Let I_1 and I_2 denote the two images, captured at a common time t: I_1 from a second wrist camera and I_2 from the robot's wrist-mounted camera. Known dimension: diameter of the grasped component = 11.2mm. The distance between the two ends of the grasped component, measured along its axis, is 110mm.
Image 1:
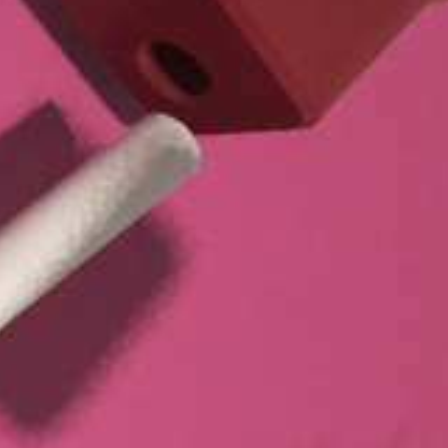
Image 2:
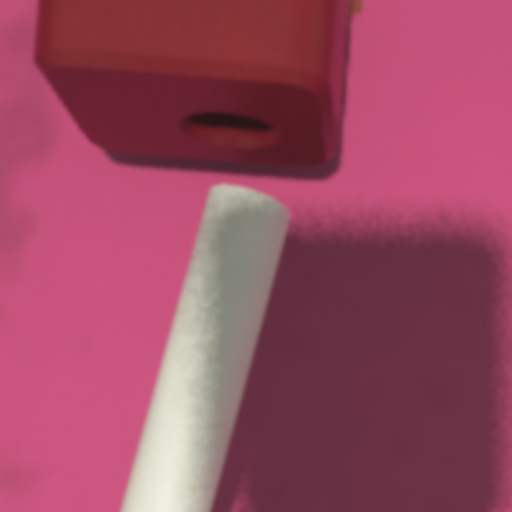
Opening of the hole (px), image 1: [173, 73]
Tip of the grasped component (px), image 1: [169, 144]
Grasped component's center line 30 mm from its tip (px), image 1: [27, 256]
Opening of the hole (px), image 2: [230, 131]
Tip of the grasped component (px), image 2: [250, 203]
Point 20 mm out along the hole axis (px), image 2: [218, 272]
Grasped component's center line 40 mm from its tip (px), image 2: [172, 488]
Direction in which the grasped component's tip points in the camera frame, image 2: [0.25, -0.96, 0.08]
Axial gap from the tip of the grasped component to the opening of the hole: 12.1 mm
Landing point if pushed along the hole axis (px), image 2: [257, 115]
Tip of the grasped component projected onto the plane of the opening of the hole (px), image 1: [220, 90]
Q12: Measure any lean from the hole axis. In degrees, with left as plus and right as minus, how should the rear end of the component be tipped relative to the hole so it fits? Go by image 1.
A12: -7°
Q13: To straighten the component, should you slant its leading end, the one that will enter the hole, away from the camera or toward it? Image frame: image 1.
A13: toward
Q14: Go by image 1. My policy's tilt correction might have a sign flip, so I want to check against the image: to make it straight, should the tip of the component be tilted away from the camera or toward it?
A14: The tip should be tilted toward the camera.
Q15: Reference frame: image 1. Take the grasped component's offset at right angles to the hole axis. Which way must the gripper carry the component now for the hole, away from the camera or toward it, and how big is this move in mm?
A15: Away from the camera, 4.5 mm.
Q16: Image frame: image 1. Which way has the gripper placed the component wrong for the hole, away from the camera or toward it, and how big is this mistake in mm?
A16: Toward the camera, 4.5 mm.
